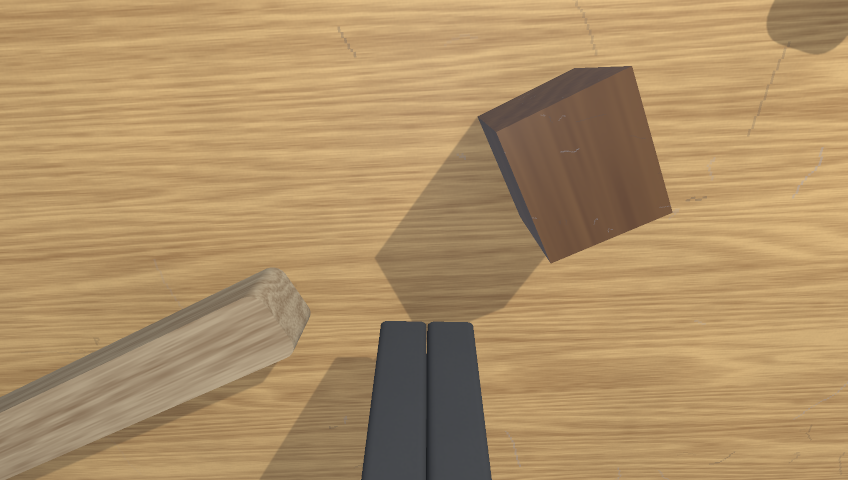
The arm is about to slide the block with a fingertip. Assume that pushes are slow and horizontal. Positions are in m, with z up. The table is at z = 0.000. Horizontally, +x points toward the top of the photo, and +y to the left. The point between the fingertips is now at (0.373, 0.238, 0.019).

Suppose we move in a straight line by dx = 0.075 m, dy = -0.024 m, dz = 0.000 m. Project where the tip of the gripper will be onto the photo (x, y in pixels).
(526, 91)

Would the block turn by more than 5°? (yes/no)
yes

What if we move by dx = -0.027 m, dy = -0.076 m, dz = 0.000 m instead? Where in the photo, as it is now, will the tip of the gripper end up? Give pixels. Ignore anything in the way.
(653, 414)
